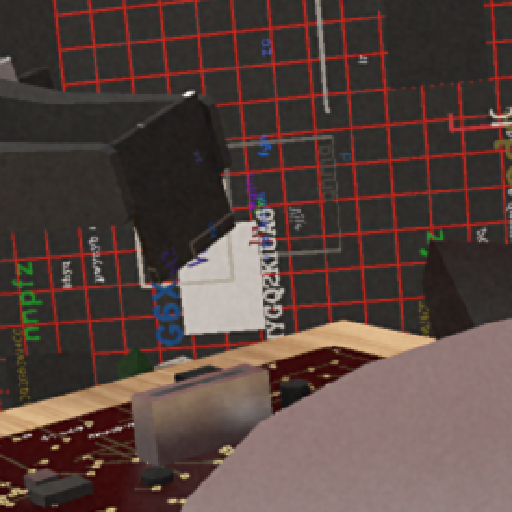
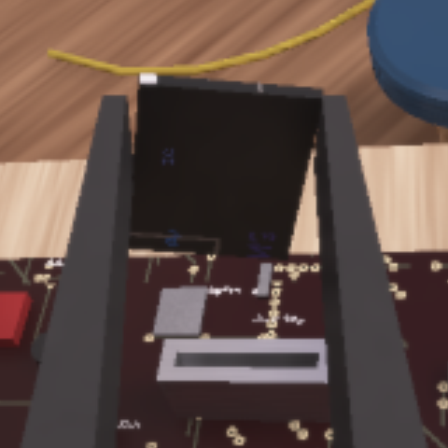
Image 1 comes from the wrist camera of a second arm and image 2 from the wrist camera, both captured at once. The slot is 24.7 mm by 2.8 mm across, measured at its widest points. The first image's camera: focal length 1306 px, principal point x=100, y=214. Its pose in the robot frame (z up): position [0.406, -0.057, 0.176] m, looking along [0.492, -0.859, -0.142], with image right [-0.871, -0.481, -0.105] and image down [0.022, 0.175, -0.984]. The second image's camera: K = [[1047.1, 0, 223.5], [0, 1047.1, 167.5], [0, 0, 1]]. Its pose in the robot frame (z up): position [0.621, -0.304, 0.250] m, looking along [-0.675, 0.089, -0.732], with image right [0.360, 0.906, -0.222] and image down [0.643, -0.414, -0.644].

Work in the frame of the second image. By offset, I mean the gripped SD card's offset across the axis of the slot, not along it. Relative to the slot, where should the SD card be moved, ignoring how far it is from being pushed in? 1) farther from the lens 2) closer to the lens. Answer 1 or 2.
2
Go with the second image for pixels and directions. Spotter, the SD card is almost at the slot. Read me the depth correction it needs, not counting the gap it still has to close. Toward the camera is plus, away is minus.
+2.4 mm
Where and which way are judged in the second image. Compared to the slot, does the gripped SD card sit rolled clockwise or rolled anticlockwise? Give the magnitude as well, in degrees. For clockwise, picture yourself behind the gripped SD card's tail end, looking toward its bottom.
Anticlockwise, 9°
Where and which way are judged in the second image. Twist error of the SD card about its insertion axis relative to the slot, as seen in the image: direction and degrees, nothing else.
counterclockwise 9°
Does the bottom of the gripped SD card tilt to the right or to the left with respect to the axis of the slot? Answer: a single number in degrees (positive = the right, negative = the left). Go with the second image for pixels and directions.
-20
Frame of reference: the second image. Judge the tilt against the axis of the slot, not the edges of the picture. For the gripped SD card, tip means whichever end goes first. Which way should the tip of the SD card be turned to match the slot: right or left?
Right
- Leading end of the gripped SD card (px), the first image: x=195, y=254
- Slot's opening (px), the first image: x=200, y=382
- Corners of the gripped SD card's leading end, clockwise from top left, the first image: x=153, y=283, x=229, y=226, x=236, y=227, x=160, y=285
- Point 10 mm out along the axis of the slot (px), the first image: x=195, y=336
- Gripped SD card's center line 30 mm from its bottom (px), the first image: x=155, y=126
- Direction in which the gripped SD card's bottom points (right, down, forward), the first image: [0.29, 0.87, 0.40]
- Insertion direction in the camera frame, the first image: [0.11, 0.98, 0.14]
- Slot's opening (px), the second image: x=245, y=359
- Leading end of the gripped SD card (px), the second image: x=207, y=250
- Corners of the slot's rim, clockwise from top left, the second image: x=176, y=352, x=319, y=353, x=317, y=368, x=174, y=366
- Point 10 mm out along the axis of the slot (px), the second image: x=232, y=328
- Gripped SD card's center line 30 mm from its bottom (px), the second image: x=230, y=97
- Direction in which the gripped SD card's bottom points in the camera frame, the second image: [-0.11, 0.72, 0.68]
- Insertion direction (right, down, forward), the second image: [0.22, 0.64, 0.73]
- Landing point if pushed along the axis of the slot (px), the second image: x=246, y=346
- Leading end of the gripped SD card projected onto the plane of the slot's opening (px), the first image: x=208, y=384
